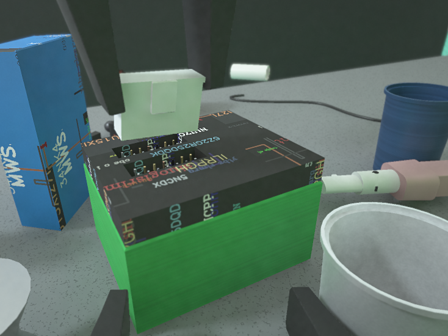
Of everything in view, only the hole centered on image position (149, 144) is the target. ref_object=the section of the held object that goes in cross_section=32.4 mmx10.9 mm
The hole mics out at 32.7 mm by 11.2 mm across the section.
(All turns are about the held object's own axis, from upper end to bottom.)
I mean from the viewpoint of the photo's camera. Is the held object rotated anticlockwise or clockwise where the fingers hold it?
Clockwise

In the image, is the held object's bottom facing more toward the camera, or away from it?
Away

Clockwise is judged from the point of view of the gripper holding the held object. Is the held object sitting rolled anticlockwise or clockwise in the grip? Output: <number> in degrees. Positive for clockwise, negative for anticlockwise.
+3

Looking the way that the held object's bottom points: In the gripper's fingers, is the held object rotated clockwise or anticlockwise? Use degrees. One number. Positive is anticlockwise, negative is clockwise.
-3
